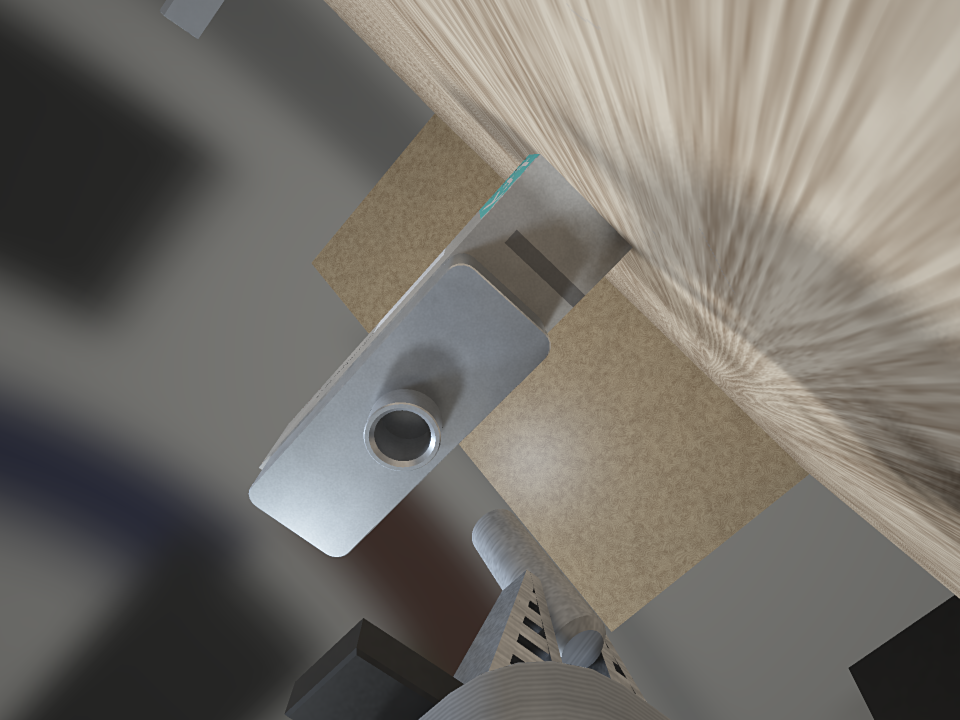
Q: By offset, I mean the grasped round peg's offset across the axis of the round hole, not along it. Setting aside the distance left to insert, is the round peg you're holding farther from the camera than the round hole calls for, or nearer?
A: Farther
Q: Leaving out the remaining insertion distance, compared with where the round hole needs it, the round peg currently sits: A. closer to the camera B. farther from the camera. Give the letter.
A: B
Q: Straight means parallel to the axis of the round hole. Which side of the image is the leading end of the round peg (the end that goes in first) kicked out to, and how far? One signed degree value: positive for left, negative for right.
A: 21°
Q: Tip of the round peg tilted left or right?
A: Left
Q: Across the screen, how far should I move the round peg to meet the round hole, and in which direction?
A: 28.9 mm to the left
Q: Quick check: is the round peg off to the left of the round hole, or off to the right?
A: It's off to the right.
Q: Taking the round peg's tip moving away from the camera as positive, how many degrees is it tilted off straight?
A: 5°
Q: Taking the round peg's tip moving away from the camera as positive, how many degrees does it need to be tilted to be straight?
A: -5°
